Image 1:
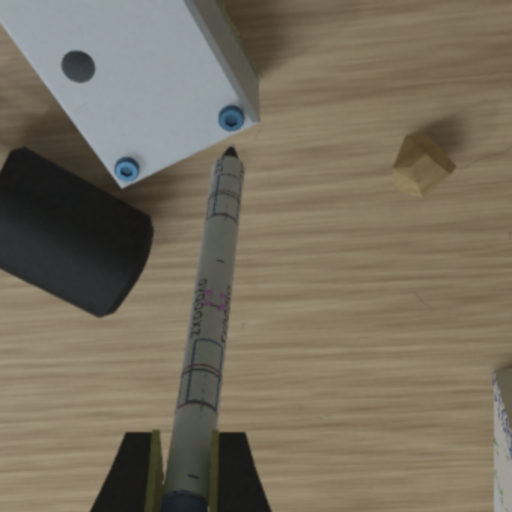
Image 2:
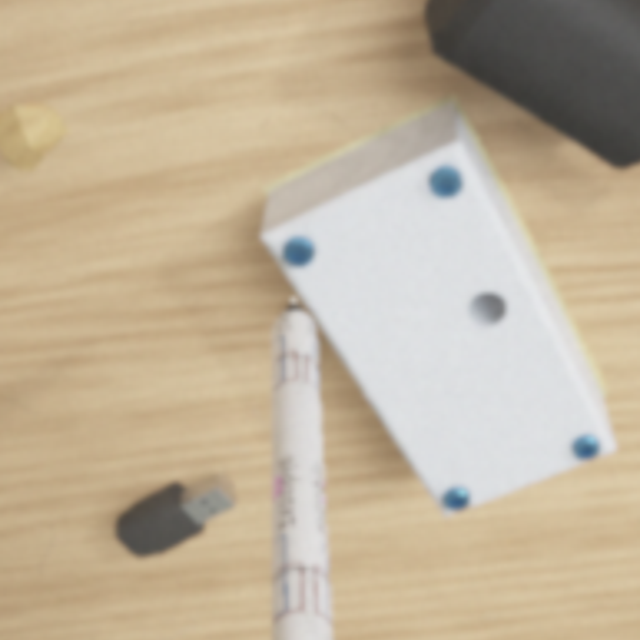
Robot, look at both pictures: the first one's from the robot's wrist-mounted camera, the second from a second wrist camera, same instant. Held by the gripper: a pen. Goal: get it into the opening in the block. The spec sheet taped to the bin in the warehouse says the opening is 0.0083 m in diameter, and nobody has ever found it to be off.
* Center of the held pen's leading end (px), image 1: (231, 144)
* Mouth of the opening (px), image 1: (78, 66)
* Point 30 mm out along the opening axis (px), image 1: (60, 130)
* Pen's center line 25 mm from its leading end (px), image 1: (223, 207)
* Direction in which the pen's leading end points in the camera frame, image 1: [0.07, -0.72, 0.69]
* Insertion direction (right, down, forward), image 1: [0.00, -0.71, 0.70]
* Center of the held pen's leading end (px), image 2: (293, 300)
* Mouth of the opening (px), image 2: (487, 309)
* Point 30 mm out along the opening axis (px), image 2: (500, 393)
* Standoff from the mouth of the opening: 16 mm
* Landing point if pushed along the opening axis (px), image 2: (298, 258)
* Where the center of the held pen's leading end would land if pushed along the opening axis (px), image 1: (232, 109)
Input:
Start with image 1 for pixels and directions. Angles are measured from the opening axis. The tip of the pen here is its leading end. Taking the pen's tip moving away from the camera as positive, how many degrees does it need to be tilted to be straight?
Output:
2°
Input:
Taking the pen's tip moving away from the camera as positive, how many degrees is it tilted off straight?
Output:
-2°
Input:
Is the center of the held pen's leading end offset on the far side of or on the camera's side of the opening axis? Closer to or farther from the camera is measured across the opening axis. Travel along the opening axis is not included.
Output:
Far side
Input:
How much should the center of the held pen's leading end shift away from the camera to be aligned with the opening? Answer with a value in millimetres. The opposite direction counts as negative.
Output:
-4
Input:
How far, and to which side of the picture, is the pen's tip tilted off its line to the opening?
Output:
4° to the right
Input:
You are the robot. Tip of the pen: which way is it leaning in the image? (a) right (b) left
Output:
a
